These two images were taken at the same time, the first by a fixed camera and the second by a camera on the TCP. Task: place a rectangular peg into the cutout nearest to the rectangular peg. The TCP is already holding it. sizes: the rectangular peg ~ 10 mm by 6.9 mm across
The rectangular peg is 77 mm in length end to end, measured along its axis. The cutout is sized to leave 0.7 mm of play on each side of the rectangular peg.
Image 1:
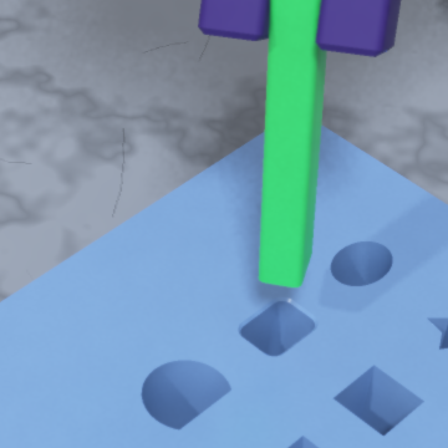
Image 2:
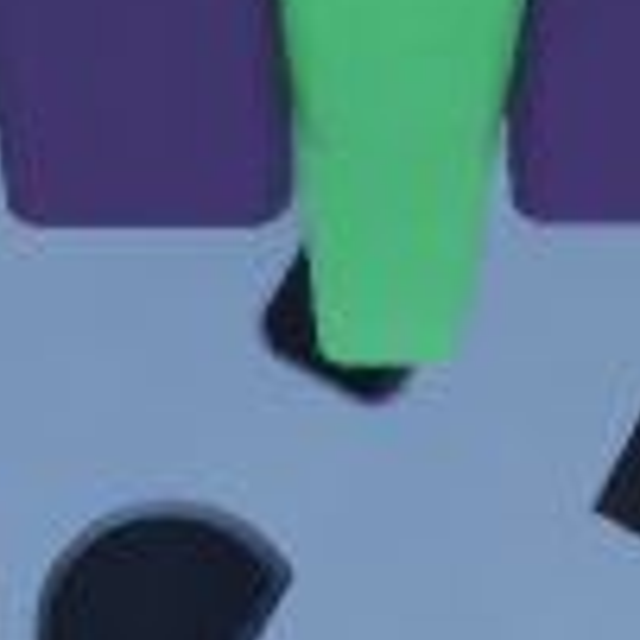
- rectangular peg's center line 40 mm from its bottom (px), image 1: (298, 41)
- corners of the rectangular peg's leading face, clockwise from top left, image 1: (270, 242), (313, 249), (300, 288), (256, 281)
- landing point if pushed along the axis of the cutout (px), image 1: (275, 329)
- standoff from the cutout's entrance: 14.9 mm

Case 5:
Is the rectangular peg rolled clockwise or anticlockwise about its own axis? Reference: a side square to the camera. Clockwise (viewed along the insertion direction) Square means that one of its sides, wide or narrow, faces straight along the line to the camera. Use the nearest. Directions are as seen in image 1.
clockwise
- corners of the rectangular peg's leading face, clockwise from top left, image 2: (317, 158), (460, 157), (464, 362), (318, 363)
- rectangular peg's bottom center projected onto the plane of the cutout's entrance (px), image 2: (364, 295)
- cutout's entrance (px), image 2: (370, 280)

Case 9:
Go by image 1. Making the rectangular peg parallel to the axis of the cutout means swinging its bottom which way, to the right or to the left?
left

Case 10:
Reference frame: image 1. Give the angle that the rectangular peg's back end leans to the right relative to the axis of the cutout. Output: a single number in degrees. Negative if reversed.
-4
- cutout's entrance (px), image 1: (278, 326)
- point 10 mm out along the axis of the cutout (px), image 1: (285, 283)
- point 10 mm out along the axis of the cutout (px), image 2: (387, 255)

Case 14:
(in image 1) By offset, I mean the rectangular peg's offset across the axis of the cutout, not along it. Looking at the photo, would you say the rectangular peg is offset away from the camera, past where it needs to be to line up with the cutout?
No

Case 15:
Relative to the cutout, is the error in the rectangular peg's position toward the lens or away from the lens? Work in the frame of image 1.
Toward the lens
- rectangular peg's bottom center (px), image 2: (390, 259)

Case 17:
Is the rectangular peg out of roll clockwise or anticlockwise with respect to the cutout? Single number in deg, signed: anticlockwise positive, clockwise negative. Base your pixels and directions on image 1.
29

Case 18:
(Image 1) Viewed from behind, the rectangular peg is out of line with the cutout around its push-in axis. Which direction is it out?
Counterclockwise
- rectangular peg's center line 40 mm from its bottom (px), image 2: (396, 20)
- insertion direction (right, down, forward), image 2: [-0.11, 0.27, 0.96]
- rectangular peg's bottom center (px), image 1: (285, 265)

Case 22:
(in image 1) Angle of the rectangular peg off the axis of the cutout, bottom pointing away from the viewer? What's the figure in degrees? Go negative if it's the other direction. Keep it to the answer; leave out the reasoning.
-5

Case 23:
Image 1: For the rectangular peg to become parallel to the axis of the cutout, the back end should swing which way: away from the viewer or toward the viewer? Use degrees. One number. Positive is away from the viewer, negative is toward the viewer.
-5

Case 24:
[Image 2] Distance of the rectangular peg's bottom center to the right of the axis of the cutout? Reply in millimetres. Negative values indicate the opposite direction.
-0.3
